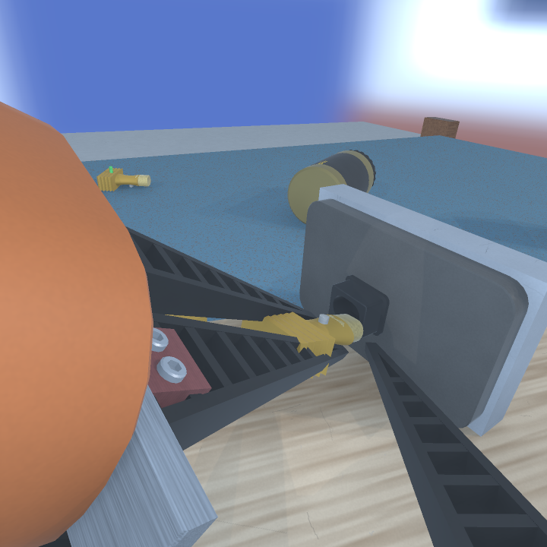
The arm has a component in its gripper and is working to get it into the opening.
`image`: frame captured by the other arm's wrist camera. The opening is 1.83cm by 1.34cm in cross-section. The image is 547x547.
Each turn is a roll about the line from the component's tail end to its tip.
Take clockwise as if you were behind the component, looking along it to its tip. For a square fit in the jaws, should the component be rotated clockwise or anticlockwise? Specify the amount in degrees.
clockwise, 19°
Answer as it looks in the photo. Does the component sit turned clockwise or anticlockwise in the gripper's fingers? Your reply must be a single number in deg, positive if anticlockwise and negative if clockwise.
19
